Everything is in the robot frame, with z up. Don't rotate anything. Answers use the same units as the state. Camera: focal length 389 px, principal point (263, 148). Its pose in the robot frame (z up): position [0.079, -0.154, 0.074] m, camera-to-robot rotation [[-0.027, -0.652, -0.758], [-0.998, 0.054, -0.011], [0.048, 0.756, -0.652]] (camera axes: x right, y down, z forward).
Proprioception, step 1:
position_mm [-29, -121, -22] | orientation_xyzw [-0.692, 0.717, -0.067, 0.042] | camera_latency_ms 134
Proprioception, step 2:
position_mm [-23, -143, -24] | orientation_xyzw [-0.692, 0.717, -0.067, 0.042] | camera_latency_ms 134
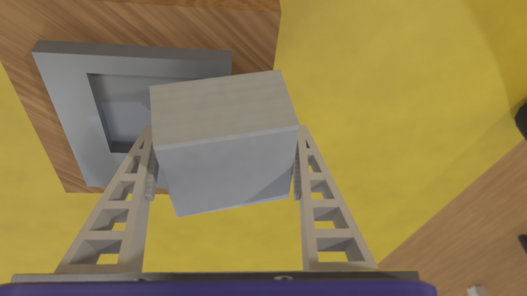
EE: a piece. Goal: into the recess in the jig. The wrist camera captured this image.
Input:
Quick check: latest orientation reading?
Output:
[-0.692, 0.717, -0.067, 0.042]

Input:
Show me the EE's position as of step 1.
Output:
[-29, -121, -22]
